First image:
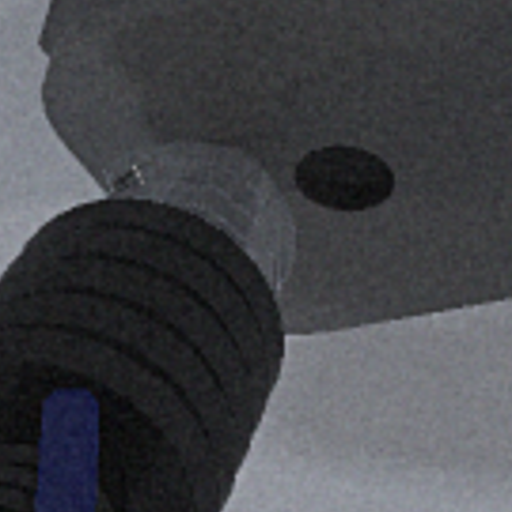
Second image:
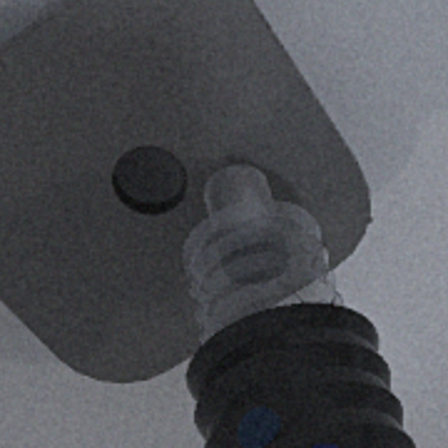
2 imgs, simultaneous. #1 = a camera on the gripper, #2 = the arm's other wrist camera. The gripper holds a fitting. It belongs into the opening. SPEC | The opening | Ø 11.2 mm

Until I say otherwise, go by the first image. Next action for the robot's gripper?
Swing the fitting's tail end 8 deg right and 24 deg away from the camera, pivoting on its tip. Move the fitting 13.2 mm right. Then push it straight in.

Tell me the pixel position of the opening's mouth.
(344, 179)

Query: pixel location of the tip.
(227, 183)

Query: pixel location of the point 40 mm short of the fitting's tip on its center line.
(126, 356)

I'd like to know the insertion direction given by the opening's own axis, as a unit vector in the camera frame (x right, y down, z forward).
[0.16, -0.81, 0.57]

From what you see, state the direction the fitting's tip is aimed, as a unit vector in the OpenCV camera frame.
[0.26, -0.48, 0.84]

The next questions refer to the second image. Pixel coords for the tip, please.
(235, 187)

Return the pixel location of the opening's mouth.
(150, 181)

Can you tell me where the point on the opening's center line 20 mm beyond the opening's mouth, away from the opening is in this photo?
(148, 235)

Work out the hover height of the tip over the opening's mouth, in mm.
3.4 mm

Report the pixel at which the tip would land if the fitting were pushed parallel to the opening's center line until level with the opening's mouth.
(234, 178)

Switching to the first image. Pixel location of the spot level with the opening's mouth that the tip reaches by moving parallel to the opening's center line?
(231, 161)

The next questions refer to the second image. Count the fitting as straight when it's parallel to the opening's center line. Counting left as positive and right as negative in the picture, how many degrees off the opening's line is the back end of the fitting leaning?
-8°
